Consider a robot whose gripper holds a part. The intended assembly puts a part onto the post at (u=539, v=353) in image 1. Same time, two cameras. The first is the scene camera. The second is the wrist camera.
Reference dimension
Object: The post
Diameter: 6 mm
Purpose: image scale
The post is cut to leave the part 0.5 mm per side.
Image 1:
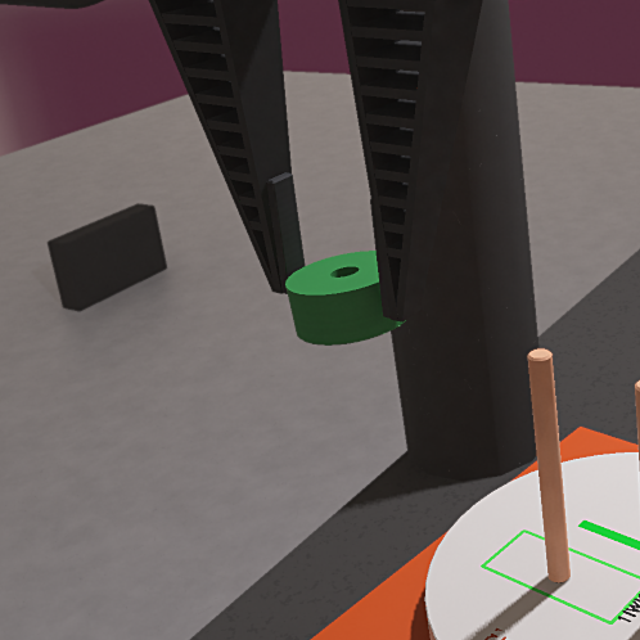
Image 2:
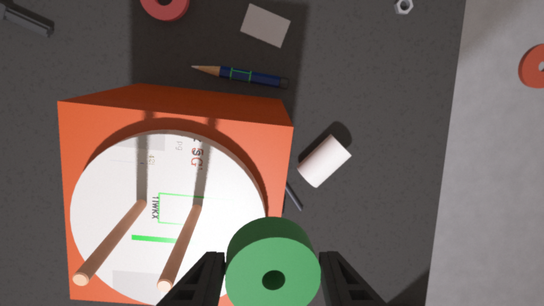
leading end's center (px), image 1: (354, 320)
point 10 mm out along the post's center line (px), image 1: (536, 316)
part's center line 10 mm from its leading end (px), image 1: (346, 283)
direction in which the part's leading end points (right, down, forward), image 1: [0.15, 0.95, 0.28]
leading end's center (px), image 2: (269, 254)
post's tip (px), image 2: (164, 286)
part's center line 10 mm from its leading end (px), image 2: (272, 274)
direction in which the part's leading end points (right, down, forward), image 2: [-0.11, -0.29, 0.95]
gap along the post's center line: 11.1 mm
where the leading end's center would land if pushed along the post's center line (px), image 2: (268, 237)
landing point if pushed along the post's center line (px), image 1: (360, 361)
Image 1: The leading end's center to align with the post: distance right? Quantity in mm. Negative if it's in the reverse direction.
43.9
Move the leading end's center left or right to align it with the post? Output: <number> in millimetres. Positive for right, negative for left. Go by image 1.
43.9
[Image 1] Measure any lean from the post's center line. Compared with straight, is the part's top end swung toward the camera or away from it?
The top end is swung away from the camera.
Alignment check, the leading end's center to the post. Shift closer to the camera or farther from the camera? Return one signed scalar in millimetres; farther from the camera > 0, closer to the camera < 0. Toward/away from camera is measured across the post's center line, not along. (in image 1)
-8.4
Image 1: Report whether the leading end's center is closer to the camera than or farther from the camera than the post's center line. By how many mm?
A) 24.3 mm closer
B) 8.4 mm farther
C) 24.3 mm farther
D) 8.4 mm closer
B
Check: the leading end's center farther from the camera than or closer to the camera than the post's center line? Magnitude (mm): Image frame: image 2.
29.2 mm closer
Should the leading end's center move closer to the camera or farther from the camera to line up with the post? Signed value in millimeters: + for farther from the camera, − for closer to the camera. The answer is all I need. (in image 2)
29.2
